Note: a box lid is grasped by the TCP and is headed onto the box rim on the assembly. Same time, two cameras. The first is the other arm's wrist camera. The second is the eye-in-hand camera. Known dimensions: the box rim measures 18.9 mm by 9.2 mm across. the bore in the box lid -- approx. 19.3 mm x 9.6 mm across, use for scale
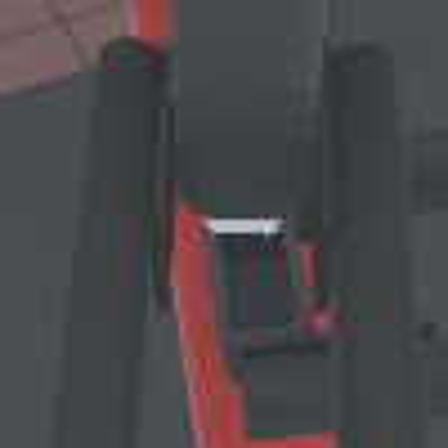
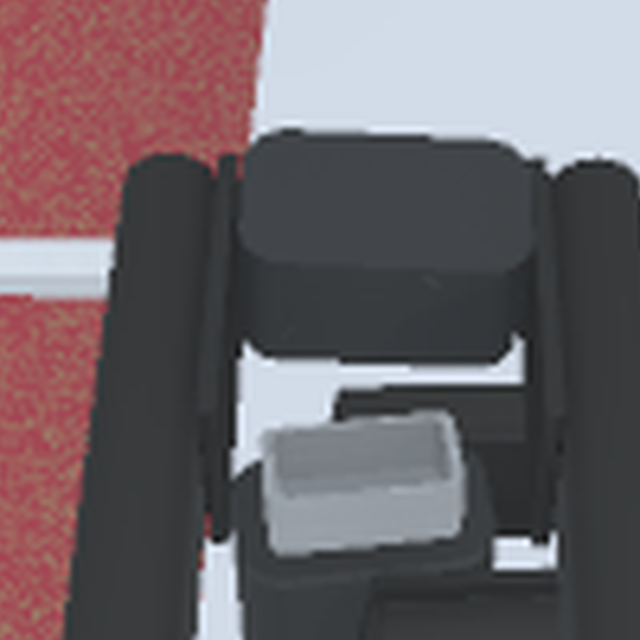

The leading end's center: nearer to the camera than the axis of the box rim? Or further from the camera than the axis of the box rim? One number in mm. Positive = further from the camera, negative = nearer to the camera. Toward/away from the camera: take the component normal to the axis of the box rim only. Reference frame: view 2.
-1.9
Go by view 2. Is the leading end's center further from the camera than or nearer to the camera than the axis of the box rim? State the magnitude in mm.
nearer, 1.9 mm
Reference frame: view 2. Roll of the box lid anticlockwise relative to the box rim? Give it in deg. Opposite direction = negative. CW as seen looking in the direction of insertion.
-8.5
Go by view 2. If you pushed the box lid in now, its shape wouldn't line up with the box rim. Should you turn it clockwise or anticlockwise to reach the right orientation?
Turn it anticlockwise.
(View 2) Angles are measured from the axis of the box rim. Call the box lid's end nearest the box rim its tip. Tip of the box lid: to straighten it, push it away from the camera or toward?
Toward
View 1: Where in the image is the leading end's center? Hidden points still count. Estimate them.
[256, 272]
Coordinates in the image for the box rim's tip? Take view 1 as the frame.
[244, 172]
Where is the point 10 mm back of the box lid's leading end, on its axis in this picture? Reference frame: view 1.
[263, 306]
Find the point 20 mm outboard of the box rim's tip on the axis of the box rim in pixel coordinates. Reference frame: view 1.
[242, 250]
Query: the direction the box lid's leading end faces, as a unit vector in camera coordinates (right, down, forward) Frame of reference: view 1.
[-0.08, -0.68, -0.73]
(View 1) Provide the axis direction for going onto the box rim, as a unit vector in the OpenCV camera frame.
[0.04, -0.66, -0.75]
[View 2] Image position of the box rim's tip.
[361, 457]
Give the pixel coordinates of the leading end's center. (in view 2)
[378, 299]
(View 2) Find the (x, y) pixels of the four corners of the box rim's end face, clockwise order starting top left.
[258, 429], [451, 410], [467, 484], [268, 505]
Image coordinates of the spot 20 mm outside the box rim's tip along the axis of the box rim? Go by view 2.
[361, 317]
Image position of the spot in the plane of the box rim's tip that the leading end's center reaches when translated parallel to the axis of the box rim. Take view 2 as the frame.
[377, 472]
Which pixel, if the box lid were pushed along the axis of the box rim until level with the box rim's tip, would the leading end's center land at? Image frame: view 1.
[259, 180]
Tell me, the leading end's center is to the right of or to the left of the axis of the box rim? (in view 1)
right
